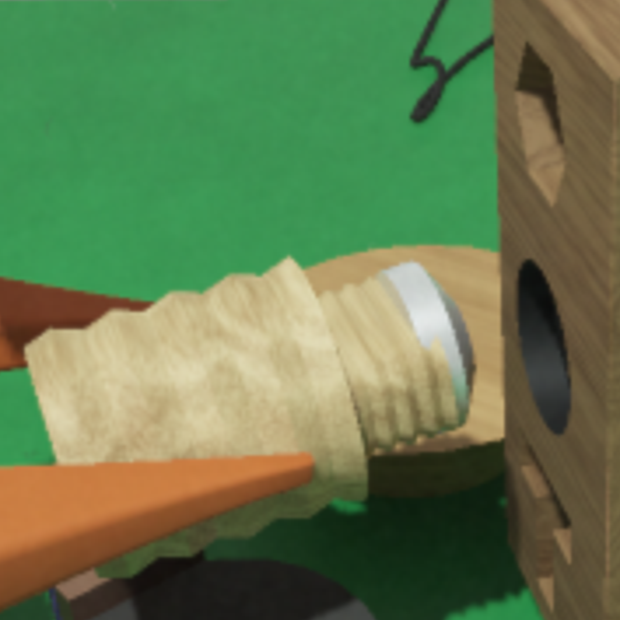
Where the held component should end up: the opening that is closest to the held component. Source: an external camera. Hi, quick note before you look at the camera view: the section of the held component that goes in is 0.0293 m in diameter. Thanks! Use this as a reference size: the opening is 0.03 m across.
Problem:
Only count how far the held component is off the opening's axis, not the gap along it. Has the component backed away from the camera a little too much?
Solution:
Yes
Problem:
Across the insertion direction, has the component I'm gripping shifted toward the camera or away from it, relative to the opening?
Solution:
It has shifted away from the camera.
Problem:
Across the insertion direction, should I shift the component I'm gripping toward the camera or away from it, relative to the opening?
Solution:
I should shift it toward the camera.
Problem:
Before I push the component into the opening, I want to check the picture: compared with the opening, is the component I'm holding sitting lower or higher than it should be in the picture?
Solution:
higher
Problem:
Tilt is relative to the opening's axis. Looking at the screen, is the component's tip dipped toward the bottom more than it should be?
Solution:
No
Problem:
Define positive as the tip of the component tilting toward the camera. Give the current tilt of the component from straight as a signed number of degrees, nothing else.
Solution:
-2
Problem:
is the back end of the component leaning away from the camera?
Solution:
no
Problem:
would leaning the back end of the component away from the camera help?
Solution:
yes
